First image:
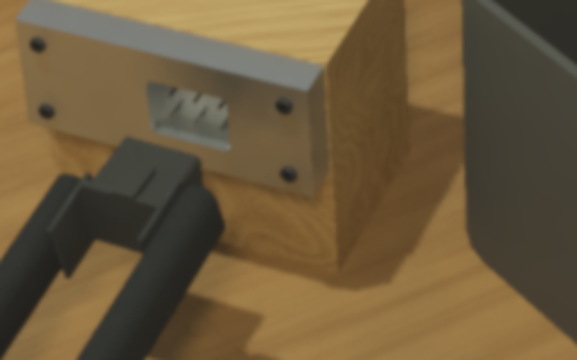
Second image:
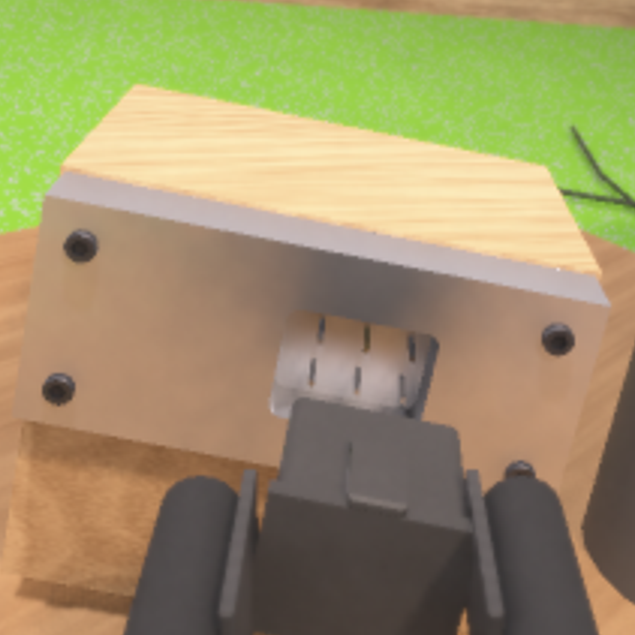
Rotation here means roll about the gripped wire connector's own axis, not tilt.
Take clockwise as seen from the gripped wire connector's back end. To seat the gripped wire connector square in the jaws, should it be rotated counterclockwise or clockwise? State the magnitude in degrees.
counterclockwise, 11°

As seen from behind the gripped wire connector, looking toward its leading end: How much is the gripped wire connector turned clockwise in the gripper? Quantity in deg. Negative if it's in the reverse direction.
+11

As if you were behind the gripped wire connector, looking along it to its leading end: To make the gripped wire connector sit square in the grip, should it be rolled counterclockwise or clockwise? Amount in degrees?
counterclockwise, 11°

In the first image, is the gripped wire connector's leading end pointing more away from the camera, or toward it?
away

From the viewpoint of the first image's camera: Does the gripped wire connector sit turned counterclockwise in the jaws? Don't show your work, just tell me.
no

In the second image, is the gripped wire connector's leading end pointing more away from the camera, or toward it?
away
